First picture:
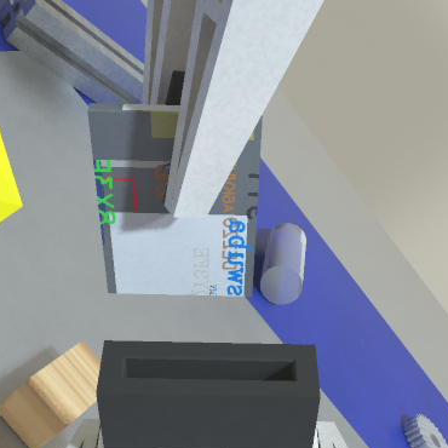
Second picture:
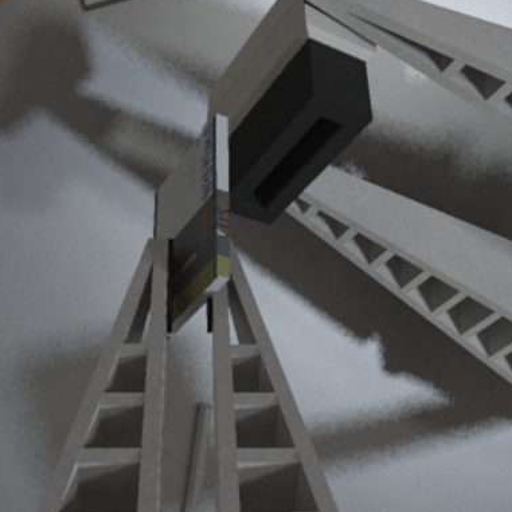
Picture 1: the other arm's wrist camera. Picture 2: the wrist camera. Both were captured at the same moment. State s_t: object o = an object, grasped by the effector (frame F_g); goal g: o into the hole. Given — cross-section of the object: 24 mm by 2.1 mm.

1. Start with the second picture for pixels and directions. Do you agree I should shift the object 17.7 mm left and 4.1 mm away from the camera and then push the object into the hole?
No. That move goes the wrong way. Shift the object 17.7 mm right and 4.1 mm away from the camera. Then slide it straight in.
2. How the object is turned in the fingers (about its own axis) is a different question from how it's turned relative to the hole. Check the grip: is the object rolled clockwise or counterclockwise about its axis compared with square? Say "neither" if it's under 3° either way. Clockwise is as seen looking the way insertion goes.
clockwise
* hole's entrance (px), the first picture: [209, 368]
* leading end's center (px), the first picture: [180, 291]
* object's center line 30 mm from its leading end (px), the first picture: [175, 122]
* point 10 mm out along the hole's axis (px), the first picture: [209, 318]
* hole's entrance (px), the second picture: [290, 166]
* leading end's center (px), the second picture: [189, 157]
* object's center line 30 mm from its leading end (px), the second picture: [186, 304]
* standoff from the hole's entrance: 0.9 mm
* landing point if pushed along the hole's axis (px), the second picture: [189, 153]
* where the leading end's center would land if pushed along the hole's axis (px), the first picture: [180, 295]
